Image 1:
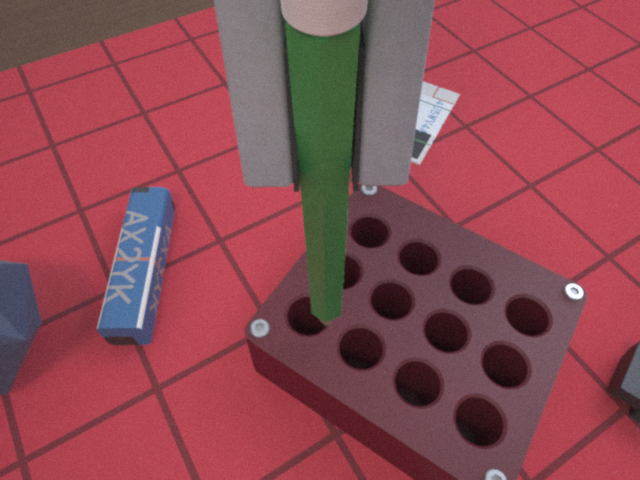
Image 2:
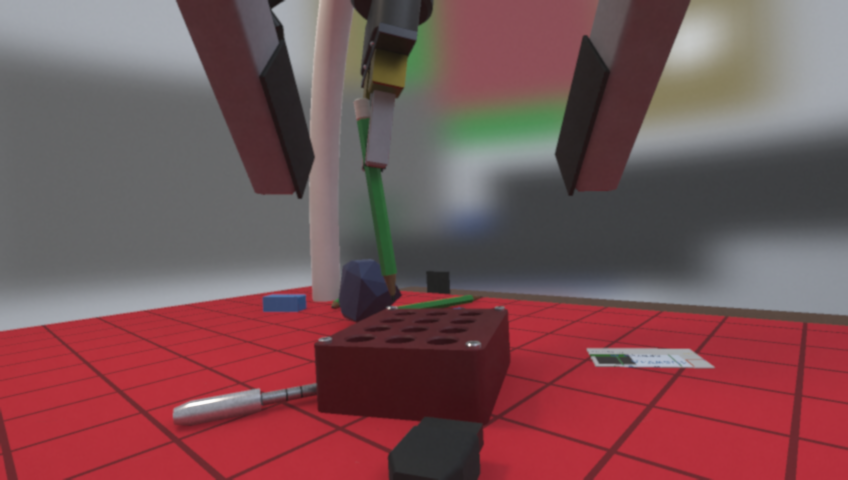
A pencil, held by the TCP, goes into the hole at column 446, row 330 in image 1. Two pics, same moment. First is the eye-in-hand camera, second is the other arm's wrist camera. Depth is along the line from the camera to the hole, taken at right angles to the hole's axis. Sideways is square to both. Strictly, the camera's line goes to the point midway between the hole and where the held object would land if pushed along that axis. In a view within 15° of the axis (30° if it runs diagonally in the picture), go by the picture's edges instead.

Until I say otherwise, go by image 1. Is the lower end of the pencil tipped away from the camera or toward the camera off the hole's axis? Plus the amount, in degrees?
away, 6°
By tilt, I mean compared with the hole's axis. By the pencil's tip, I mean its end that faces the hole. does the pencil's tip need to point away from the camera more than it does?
no
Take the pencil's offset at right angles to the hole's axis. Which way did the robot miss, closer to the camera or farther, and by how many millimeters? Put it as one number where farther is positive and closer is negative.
-18.2 mm
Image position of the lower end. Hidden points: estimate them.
(327, 325)
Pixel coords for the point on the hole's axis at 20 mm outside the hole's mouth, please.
(461, 306)
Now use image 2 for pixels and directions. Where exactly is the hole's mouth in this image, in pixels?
(414, 328)
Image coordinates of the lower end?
(393, 301)
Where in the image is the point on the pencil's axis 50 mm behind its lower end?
(381, 227)
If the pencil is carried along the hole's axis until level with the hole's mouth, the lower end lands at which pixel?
(394, 315)
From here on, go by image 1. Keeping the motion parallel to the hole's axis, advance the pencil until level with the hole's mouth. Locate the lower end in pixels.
(326, 336)
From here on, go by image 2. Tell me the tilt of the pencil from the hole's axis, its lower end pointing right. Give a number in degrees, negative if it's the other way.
6
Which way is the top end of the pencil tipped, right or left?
It's tipped left.
